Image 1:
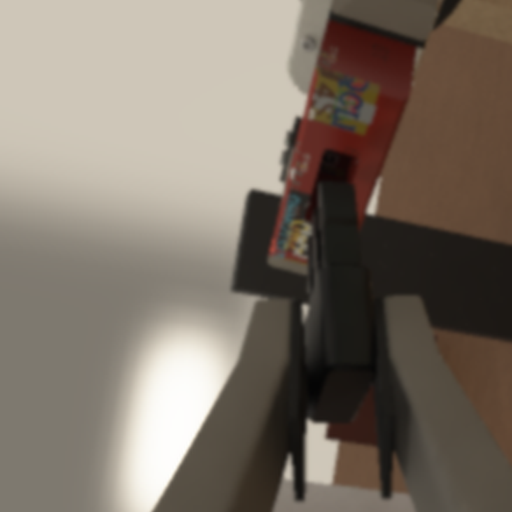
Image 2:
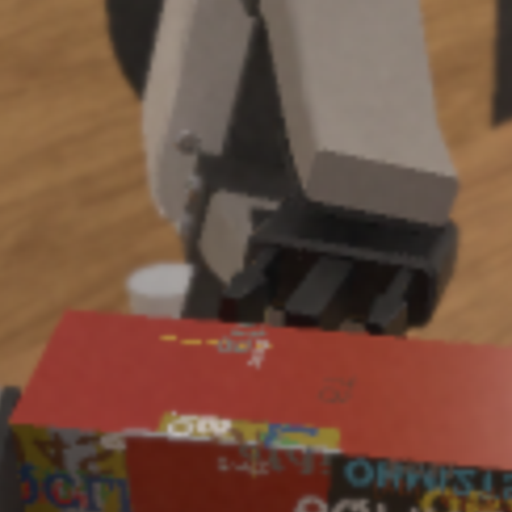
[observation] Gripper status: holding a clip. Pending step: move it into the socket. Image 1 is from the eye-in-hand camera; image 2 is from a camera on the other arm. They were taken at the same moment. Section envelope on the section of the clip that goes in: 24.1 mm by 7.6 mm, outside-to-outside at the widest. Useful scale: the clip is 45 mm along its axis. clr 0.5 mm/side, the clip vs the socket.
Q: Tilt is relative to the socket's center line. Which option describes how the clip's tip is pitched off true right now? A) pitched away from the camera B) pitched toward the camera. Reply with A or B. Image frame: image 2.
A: B
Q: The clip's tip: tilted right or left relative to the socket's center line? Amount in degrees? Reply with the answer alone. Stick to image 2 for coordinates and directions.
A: Left, 8°
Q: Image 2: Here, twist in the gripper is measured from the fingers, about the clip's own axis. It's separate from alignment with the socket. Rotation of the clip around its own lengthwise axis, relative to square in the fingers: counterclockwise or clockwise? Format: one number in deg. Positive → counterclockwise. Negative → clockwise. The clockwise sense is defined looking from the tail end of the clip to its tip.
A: -10
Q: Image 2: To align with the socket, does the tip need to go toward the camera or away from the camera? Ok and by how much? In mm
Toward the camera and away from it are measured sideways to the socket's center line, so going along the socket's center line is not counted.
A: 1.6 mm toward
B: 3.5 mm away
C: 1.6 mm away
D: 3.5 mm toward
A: A
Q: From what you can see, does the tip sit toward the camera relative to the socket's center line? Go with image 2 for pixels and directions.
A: No
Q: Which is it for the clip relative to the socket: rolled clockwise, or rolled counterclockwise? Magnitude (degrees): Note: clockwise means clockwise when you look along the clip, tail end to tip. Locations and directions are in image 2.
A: Counterclockwise, 3°
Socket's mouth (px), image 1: [330, 191]
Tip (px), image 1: [329, 213]
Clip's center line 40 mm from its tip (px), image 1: [339, 376]
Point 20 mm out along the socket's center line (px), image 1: [317, 253]
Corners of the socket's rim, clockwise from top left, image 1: [324, 147], [361, 157], [336, 230], [303, 221]
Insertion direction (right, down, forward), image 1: [0.13, -0.81, 0.57]
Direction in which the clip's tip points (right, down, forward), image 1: [-0.07, -0.89, 0.45]
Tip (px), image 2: [299, 337]
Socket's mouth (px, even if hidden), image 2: [331, 399]
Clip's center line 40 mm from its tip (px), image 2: [363, 245]
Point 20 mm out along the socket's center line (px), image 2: [352, 308]
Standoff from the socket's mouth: 12.9 mm
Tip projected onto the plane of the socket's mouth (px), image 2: [282, 397]
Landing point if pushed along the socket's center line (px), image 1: [337, 173]
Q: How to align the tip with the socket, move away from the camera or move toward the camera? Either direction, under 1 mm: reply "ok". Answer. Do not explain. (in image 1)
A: Away
